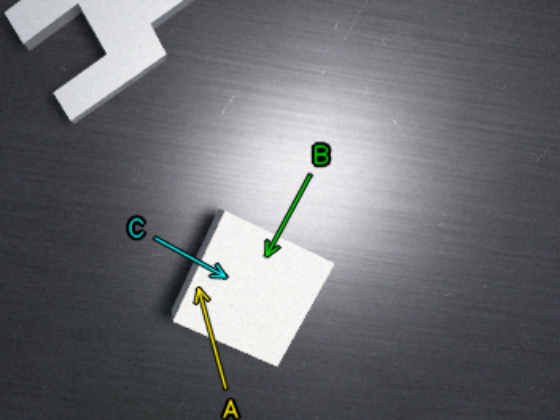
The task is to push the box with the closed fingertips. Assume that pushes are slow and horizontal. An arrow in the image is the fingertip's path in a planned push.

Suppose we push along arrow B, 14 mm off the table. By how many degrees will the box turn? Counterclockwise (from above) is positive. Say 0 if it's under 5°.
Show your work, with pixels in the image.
The push goes from (310, 175) to (266, 255).
In the image, it goes mostly down.
The center of mass is at (248, 288).
The push's line passes through the center of mass.
Pushing down, through the center of mass, slides it with almost no turn.
Answer: 0
